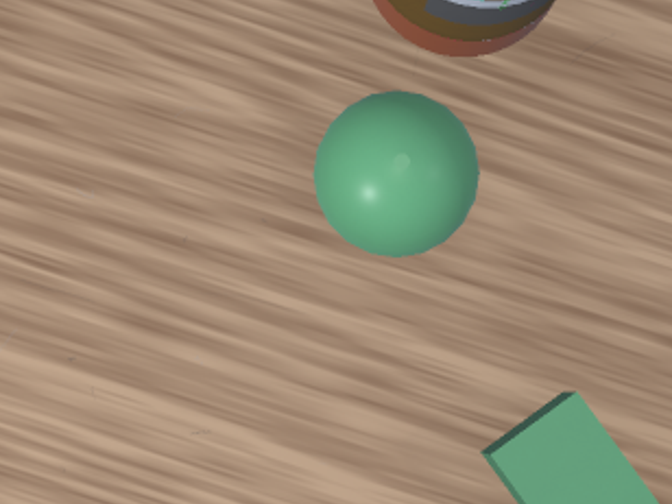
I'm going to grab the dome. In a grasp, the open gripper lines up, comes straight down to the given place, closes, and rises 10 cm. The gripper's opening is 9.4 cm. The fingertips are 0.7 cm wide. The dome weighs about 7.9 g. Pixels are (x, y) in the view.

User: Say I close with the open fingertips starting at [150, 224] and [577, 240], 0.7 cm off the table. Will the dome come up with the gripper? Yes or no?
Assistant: No
